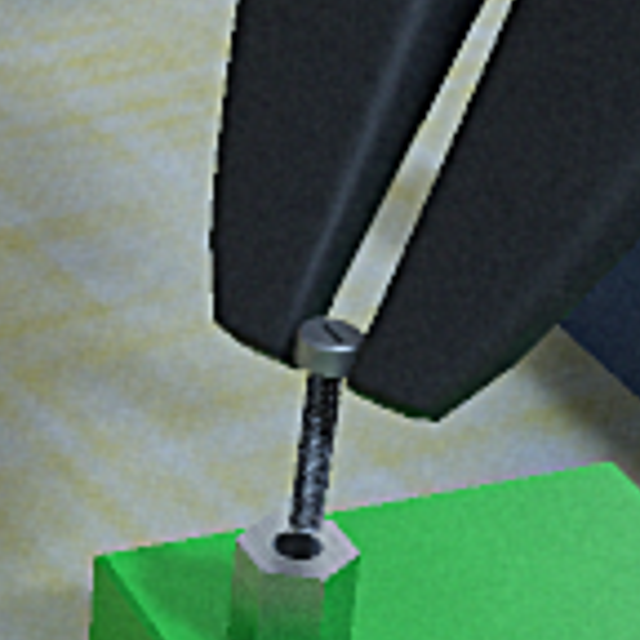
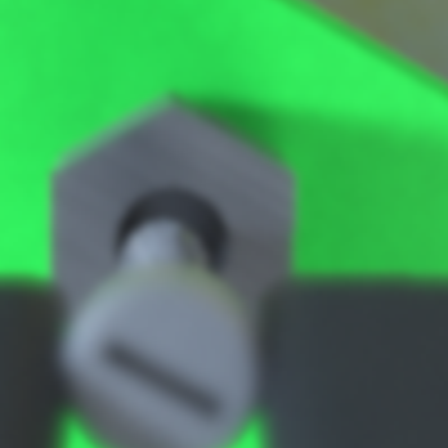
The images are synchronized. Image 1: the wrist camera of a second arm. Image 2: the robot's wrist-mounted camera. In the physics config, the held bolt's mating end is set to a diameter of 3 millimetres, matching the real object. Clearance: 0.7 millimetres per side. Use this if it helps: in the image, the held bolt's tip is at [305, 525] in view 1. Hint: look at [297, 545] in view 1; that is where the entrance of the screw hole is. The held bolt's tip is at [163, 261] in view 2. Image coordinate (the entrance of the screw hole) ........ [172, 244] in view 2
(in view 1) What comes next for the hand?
Tilt the held bolt's rear end 2.8° nearer to the camera, pivoting on its leading end. Then push it straight in.
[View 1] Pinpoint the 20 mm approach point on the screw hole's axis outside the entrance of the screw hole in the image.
[317, 341]
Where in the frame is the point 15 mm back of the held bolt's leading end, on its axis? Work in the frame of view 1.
[326, 369]
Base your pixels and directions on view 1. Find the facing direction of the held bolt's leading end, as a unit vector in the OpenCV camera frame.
[-0.07, 0.91, 0.40]
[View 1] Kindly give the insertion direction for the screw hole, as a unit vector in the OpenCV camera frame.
[-0.03, 0.90, 0.44]
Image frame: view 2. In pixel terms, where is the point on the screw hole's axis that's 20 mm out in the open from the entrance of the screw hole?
[175, 327]
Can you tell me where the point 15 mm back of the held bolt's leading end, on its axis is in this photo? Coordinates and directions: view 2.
[163, 353]
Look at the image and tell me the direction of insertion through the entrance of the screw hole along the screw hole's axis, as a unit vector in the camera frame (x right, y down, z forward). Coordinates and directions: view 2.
[-0.01, -0.19, 0.98]
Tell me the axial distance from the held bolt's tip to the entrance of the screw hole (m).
0.0020 m
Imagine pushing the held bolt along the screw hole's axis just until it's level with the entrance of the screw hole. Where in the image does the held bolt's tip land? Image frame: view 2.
[163, 254]
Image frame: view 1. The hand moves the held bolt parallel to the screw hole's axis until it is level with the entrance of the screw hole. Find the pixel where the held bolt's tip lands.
[303, 545]
